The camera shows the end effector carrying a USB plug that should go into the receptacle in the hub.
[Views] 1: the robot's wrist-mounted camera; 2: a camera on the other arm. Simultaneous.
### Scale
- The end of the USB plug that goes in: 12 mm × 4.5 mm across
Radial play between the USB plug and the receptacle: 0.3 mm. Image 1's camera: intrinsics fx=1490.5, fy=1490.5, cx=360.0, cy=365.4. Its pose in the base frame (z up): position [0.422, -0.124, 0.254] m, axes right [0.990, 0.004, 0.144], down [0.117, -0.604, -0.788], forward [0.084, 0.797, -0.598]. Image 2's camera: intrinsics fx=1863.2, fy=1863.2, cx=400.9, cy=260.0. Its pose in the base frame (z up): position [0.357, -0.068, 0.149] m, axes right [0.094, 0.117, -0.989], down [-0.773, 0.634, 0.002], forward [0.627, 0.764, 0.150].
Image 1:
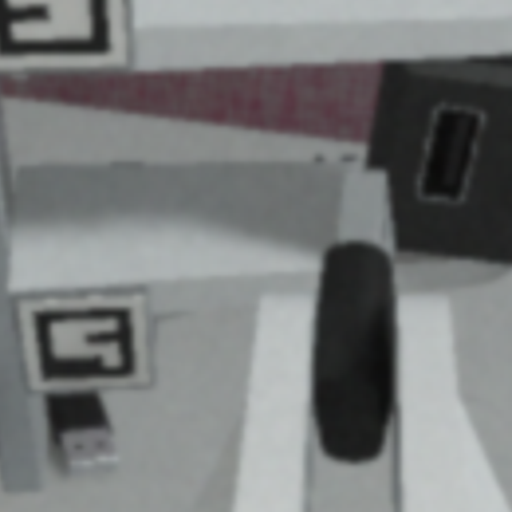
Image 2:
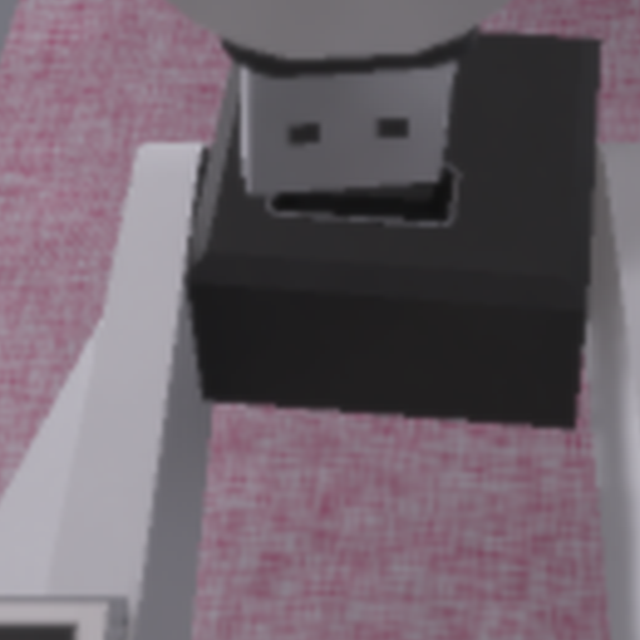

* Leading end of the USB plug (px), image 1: x=369, y=212
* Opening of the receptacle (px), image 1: x=449, y=155
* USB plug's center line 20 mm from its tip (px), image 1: x=355, y=345
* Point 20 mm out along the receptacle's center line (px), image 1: x=454, y=263
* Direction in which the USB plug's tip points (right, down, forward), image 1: [0.07, -0.74, 0.67]
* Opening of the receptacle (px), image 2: x=363, y=190
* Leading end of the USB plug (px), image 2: x=339, y=162
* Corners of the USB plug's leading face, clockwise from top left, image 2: x=240, y=141, x=429, y=128, x=440, y=183, x=247, y=197
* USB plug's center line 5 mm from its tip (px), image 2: x=343, y=109
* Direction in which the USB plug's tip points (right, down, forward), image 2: [-0.07, 0.59, 0.81]
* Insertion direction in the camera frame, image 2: [0.01, 0.63, 0.78]
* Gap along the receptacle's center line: 13 mm
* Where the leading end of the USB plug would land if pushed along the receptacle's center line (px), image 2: x=347, y=292
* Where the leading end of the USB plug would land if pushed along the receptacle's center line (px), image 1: x=371, y=144

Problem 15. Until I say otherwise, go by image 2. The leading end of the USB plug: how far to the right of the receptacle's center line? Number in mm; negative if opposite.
-1

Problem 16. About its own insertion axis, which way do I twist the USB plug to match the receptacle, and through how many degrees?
Clockwise, through 14 degrees.

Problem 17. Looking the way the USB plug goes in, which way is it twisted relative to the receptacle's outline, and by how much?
Counterclockwise, 14°

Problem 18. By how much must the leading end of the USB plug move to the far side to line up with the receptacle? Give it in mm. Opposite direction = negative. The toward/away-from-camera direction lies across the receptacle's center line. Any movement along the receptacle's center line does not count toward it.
9

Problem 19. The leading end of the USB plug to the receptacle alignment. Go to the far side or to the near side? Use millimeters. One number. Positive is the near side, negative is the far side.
-9

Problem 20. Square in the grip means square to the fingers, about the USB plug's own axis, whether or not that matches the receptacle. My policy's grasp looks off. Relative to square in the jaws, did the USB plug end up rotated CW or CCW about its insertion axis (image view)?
CCW

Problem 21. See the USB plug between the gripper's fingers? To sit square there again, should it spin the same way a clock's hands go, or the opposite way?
It should spin the same way as a clock's hands, by 6°.

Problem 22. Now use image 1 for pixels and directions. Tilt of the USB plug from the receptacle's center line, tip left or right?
Right

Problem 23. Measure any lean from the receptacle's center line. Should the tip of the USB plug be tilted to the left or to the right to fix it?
The tip should be tilted to the left.
